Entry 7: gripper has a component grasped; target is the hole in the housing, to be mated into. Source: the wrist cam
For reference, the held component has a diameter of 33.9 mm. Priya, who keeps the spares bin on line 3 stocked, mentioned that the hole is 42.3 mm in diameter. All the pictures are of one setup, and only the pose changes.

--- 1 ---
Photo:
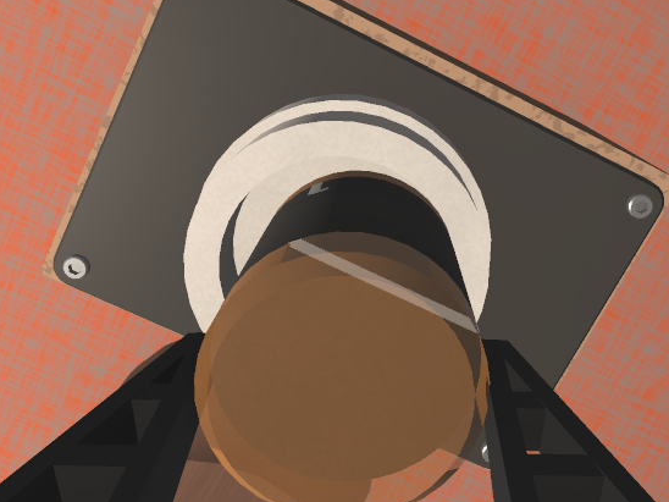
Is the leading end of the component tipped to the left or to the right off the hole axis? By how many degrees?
0°

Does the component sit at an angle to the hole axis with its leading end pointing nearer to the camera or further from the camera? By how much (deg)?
further, 1°
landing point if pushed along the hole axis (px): [358, 259]
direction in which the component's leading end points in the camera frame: [-0.03, -0.19, 0.98]

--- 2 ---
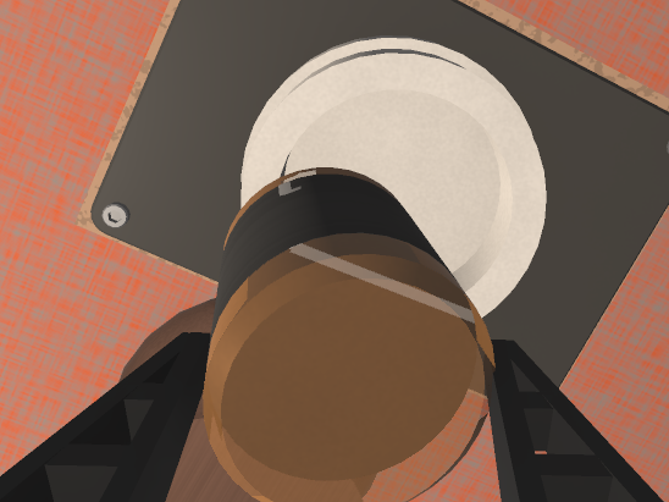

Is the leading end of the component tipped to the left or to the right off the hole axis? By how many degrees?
left, 9°
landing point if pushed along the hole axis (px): [322, 252]
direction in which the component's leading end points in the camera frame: [-0.22, -0.22, 0.95]

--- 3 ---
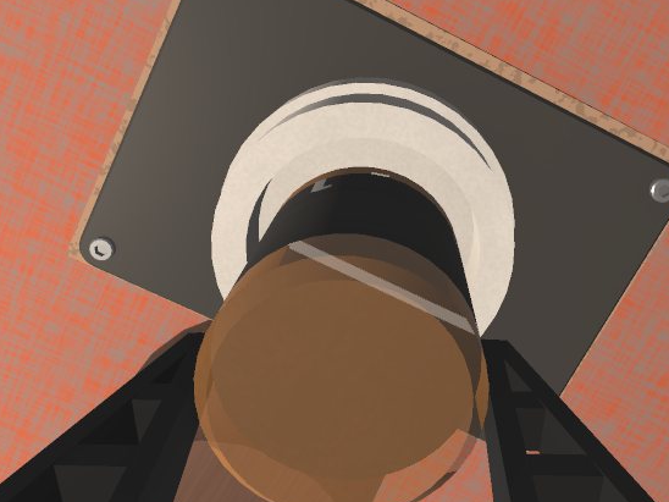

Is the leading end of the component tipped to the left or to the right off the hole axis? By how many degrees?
0°

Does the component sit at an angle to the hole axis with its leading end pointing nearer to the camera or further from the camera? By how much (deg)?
0°
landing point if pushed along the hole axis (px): [363, 252]
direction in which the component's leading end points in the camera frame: [-0.01, -0.22, 0.98]

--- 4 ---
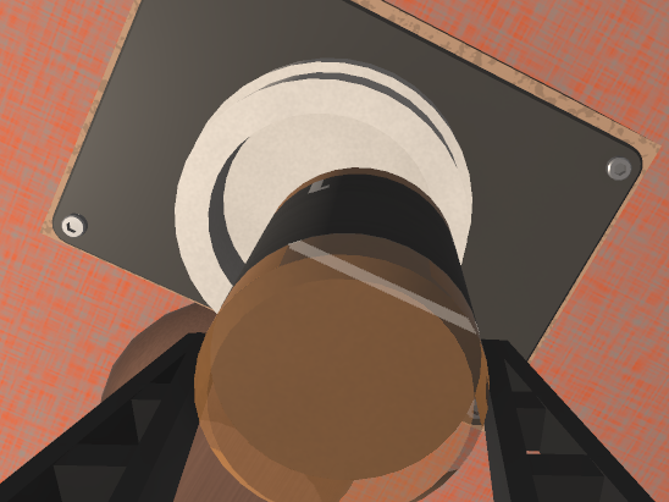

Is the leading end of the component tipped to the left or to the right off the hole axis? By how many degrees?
left, 1°

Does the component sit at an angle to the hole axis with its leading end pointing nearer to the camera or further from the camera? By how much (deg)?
further, 1°
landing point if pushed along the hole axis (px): [361, 243]
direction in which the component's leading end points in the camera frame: [-0.02, -0.21, 0.98]

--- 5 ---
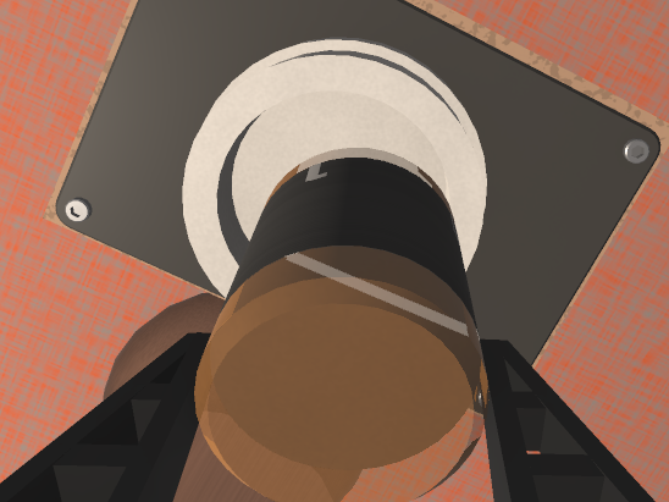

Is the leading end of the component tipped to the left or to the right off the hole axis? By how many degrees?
left, 3°

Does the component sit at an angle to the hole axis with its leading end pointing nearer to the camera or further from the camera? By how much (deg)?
nearer, 7°
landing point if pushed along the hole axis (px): [360, 225]
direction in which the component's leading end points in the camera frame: [-0.02, -0.35, 0.94]
